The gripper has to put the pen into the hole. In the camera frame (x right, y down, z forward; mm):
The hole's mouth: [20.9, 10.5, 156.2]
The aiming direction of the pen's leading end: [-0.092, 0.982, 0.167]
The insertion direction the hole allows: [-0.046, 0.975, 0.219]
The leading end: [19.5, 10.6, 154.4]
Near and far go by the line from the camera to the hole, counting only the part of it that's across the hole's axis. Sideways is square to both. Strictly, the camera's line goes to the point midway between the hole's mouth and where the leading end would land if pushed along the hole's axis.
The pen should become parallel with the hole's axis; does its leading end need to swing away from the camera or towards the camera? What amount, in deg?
Away, 3°
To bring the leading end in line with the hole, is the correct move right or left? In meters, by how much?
Right, 0.0011 m
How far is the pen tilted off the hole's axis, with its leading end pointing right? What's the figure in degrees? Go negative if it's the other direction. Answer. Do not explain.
-2
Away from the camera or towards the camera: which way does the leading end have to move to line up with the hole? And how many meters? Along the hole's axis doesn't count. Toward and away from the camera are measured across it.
Away, 0.0019 m
